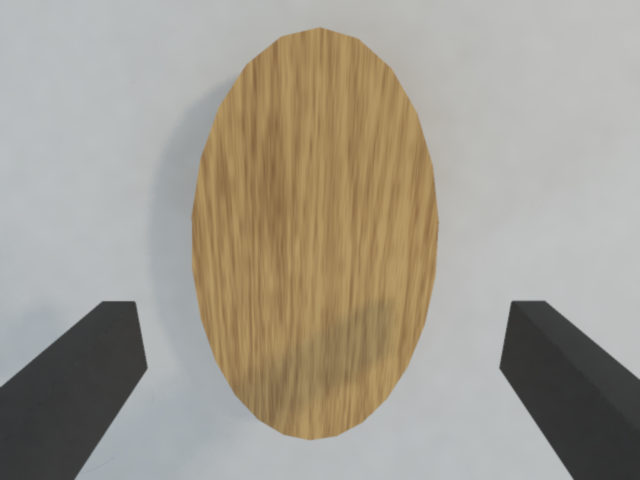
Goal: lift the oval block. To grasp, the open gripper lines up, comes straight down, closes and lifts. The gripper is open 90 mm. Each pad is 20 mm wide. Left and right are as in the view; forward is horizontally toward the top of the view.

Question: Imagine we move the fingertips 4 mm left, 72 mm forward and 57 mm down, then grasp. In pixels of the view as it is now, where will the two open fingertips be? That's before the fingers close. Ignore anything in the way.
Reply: (171, 46) and (449, 45)

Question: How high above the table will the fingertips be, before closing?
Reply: 12 mm

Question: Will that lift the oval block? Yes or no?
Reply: No

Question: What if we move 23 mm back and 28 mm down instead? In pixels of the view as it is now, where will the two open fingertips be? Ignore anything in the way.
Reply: (188, 349) and (457, 349)

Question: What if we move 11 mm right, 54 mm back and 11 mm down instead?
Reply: (217, 461) and (497, 461)

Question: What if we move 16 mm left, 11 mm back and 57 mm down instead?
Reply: (169, 279) and (396, 279)

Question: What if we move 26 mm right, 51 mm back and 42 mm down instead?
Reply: (274, 386) and (502, 386)
